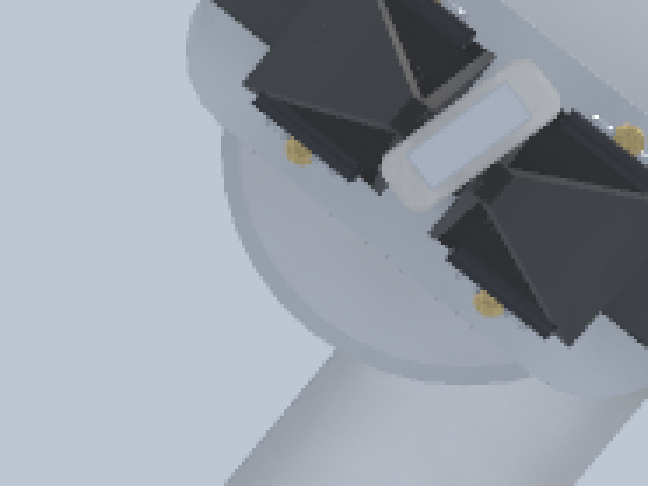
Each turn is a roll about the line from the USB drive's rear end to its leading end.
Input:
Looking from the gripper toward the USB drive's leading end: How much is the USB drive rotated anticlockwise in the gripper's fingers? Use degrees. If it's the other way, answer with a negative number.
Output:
14
